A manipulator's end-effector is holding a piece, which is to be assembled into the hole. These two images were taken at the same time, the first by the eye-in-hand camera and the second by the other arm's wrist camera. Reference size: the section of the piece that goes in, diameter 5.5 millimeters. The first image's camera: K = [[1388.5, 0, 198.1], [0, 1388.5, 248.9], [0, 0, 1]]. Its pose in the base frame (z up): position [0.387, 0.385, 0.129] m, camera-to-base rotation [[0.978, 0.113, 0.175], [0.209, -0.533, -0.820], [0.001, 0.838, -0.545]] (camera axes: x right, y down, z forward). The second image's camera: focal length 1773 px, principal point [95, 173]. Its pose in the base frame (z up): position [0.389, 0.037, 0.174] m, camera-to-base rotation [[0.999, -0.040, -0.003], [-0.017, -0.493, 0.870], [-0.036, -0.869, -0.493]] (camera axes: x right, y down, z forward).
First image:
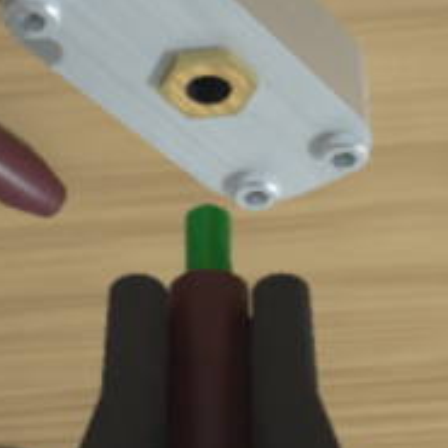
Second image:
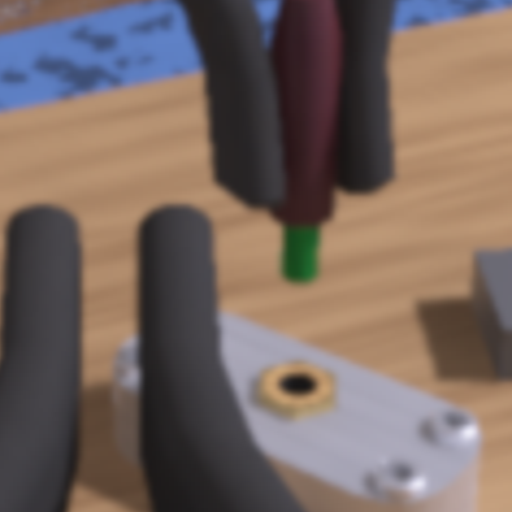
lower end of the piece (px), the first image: [208, 212]
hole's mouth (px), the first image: [208, 89]
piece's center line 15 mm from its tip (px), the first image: [208, 320]
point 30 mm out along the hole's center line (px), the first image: [209, 290]
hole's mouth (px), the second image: [297, 384]
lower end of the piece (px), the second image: [299, 277]
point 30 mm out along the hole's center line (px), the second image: [301, 211]
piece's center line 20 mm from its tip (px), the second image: [302, 154]
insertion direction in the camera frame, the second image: [0.04, 0.87, 0.49]
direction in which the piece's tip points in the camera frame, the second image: [0.04, 0.87, 0.48]
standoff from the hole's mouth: 19.0 mm
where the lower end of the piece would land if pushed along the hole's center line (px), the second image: [297, 385]
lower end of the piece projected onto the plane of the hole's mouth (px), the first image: [207, 90]
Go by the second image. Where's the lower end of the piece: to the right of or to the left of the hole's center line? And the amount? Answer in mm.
0.1 mm left
